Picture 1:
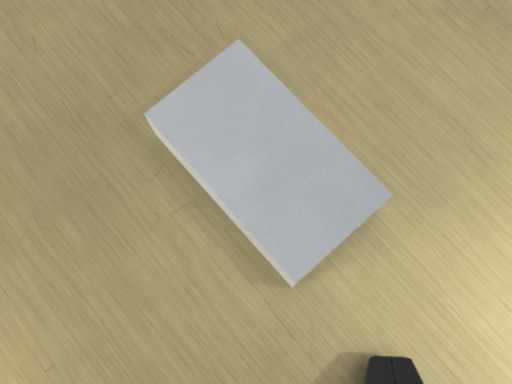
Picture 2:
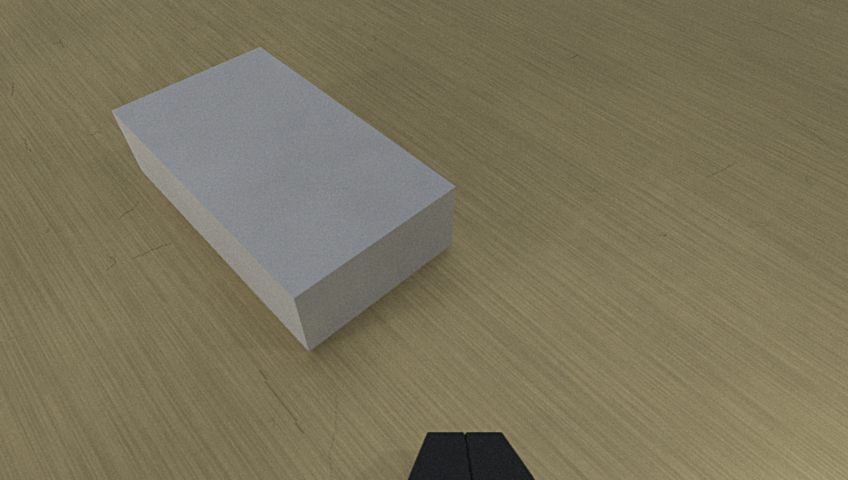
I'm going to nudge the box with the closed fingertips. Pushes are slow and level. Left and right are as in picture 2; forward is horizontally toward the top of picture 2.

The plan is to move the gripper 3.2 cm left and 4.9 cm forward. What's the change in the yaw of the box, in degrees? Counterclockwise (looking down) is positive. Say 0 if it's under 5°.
0
